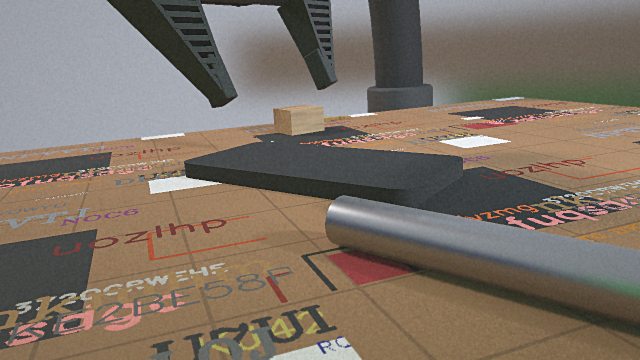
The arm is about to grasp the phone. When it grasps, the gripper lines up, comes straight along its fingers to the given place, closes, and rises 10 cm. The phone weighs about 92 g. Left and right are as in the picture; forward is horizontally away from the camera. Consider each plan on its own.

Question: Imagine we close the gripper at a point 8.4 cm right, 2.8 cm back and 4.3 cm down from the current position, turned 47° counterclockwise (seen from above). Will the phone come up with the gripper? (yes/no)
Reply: no

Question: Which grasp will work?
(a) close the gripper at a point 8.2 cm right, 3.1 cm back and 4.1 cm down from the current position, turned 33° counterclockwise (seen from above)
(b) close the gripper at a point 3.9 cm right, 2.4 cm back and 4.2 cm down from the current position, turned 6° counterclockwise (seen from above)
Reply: (b)

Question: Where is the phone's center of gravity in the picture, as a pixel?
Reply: (315, 167)

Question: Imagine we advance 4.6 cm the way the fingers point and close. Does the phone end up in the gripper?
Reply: Yes.

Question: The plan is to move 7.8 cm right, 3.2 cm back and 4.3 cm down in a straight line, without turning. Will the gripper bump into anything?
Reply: Yes.

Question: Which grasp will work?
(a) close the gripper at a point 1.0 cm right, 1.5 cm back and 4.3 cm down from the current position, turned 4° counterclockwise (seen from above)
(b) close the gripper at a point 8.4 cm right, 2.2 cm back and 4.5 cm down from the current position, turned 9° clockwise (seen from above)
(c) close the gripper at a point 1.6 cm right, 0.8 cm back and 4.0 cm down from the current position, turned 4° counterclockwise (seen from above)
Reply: (c)
